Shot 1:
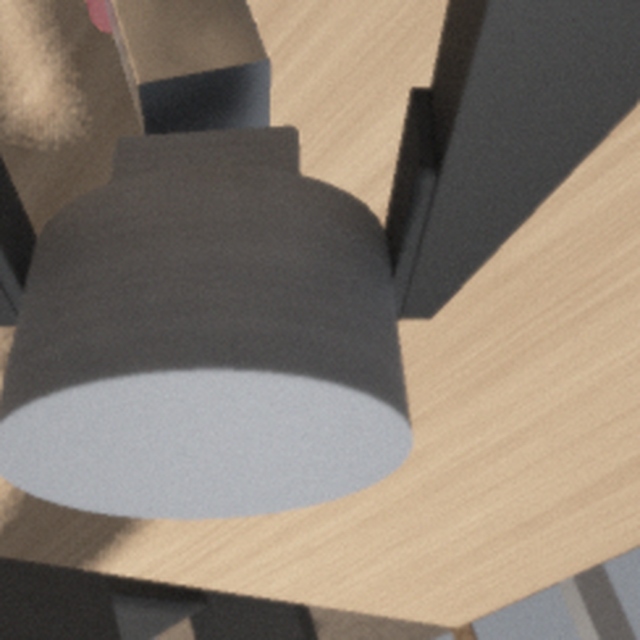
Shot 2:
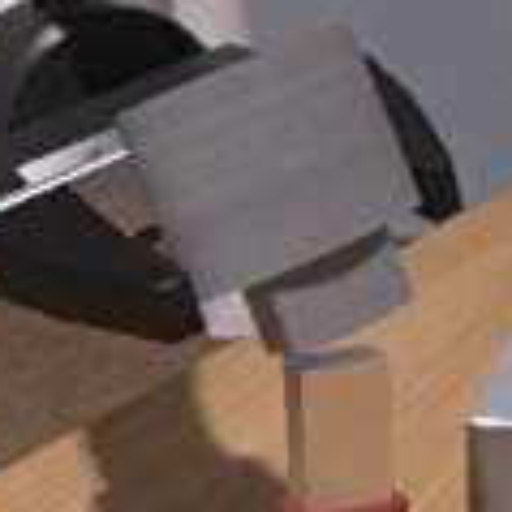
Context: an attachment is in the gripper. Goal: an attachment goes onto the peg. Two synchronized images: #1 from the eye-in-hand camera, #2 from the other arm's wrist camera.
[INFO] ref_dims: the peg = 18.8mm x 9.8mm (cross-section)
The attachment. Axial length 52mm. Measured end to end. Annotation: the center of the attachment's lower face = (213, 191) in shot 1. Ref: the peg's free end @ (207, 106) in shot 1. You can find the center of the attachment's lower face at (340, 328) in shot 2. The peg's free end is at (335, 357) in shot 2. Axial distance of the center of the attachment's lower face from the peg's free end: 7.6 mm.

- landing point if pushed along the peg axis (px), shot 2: (343, 367)
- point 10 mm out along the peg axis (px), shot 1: (224, 158)
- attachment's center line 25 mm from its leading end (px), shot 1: (207, 302)
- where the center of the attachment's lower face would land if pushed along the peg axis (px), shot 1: (200, 154)
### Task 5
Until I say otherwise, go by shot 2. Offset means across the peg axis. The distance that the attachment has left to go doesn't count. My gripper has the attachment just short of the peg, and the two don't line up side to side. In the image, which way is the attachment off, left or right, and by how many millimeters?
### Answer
Right, 1.3 mm
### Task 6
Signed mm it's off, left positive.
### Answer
-1.3 mm
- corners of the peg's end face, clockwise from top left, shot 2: (280, 358), (369, 343), (390, 355), (299, 371)
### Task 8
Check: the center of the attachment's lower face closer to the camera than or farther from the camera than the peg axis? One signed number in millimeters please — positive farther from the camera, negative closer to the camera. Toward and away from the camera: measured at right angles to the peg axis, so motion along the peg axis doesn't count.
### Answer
-7.0
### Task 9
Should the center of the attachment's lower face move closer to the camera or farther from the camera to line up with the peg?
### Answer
farther
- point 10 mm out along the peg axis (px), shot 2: (332, 306)
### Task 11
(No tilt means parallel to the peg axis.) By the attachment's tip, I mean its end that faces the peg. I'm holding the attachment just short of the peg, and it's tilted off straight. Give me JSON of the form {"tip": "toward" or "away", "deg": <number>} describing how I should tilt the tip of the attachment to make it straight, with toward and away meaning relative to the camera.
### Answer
{"tip": "away", "deg": 5}
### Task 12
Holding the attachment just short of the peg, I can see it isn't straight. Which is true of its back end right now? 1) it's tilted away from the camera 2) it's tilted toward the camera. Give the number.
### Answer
1
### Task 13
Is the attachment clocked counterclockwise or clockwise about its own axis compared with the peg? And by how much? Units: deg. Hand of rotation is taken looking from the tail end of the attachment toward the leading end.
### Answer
2° counterclockwise
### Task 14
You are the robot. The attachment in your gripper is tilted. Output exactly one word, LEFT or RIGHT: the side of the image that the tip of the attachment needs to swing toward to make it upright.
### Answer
LEFT
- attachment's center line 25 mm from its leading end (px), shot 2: (289, 202)
